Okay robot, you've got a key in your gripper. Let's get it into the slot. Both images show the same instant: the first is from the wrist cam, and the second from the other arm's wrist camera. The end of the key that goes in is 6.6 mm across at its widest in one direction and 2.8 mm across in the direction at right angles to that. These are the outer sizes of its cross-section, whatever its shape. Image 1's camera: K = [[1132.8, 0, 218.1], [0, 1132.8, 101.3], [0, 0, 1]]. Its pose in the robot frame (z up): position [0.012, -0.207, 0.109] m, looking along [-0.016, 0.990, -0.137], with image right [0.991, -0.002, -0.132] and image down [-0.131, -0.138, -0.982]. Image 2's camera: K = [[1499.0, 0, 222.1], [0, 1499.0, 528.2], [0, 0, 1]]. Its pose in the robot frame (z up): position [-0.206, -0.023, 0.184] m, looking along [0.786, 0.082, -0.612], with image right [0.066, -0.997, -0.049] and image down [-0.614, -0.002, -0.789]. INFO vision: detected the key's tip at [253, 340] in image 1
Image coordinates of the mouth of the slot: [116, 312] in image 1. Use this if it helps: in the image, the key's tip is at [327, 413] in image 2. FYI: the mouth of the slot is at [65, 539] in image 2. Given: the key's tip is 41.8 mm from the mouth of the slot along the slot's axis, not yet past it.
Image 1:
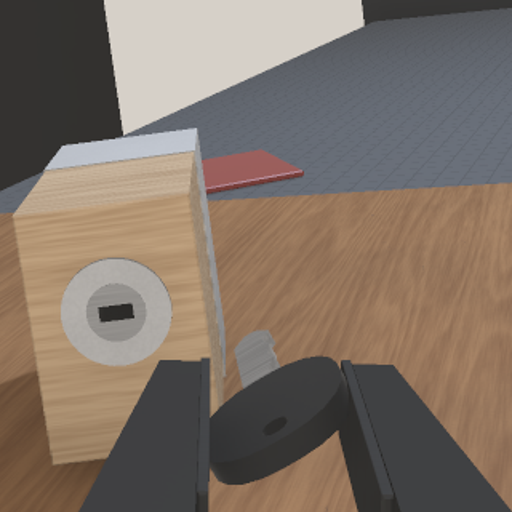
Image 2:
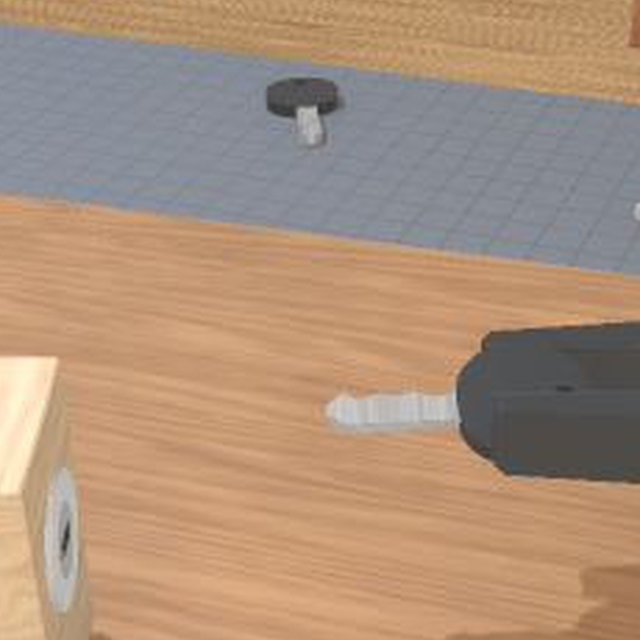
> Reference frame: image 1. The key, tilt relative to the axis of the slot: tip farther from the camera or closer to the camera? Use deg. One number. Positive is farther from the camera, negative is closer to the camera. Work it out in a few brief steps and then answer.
Tip at [253, 340]
30 mm back along its center line: [273, 408]
If it were straight, that would be at [260, 412]
The difference has a component of 4.8 px closer to the camera
At about 6.56 px/mm, that's 4.8 / 6.56 = 0.7 mm
Its rear end leans asin(0.7 / 30) = 1° that way, so its tip points farther from the camera
Final answer: 1
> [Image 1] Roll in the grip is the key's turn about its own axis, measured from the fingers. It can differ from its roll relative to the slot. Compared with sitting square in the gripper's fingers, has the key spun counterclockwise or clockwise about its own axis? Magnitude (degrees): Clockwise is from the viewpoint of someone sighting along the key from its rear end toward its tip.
31° counterclockwise
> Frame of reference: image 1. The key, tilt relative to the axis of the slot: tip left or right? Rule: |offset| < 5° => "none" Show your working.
Tip at [253, 340]
30 mm back along its center line: [273, 408]
If it were straight, that would be at [260, 412]
The difference has a component of 12.5 px right
At about 6.87 px/mm, that's 12.5 / 6.87 = 1.8 mm
Its rear end leans asin(1.8 / 30) = 3° that way, so its tip points left
Final answer: none
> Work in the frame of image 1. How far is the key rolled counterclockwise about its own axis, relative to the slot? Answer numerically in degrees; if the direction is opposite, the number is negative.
22
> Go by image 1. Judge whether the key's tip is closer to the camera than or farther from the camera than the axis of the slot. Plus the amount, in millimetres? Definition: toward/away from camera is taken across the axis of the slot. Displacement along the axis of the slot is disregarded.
11.7 mm closer
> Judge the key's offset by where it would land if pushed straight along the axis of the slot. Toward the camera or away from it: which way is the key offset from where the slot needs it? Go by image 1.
Toward
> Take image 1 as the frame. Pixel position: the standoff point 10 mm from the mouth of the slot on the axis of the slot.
[111, 328]
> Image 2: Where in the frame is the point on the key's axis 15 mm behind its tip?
[414, 409]
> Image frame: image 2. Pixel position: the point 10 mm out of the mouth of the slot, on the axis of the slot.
[127, 540]
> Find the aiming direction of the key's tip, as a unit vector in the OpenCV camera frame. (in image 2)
[-1.00, 0.05, 0.04]
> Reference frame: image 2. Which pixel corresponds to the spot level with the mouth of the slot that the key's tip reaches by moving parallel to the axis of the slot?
[86, 414]
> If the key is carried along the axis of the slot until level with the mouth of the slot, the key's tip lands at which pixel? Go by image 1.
[246, 270]
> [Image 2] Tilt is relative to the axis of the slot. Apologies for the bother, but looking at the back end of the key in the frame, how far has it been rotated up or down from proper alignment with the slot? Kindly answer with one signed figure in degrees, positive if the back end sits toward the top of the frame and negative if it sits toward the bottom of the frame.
+3°
